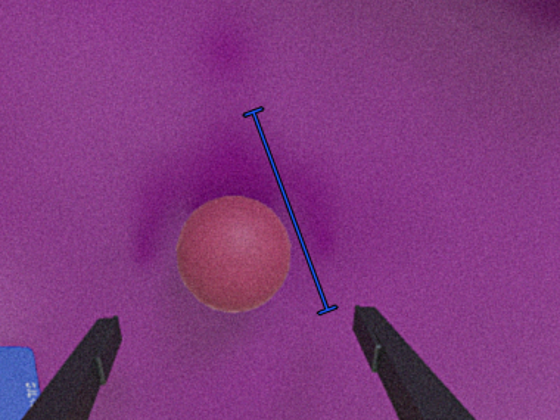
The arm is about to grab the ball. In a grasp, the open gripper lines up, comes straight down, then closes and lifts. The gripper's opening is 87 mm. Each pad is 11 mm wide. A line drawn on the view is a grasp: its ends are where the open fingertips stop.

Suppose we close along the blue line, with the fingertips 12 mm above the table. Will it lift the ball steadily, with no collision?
No
